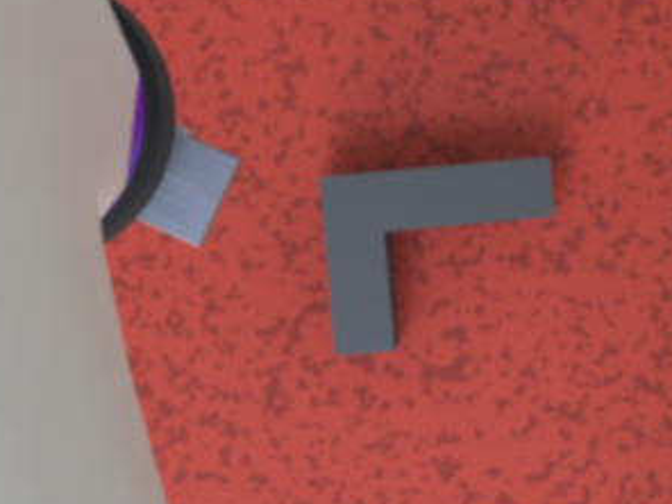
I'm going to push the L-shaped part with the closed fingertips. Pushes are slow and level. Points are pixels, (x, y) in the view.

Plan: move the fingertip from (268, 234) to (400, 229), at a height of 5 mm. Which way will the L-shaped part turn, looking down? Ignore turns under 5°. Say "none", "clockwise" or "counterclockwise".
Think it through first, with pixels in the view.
In the view, it goes mostly right.
The center of mass is at (413, 229).
The push's line passes through the center of mass.
Pushing right, through the center of mass, slides it with almost no turn.
Answer: none
